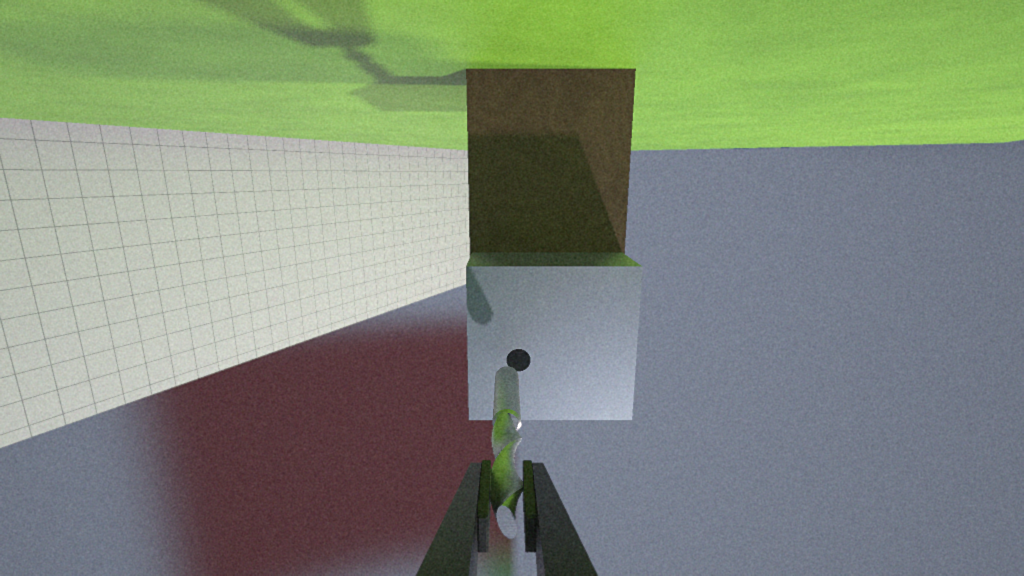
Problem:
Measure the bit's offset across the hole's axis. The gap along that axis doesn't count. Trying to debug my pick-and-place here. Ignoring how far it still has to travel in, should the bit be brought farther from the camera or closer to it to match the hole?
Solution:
Closer
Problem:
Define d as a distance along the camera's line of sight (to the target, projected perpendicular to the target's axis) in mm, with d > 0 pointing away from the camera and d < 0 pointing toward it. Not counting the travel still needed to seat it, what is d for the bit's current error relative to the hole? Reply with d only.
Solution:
1
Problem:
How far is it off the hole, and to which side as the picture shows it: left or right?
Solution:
5 mm to the left
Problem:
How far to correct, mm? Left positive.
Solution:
-5 mm
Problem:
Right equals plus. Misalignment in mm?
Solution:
-5 mm
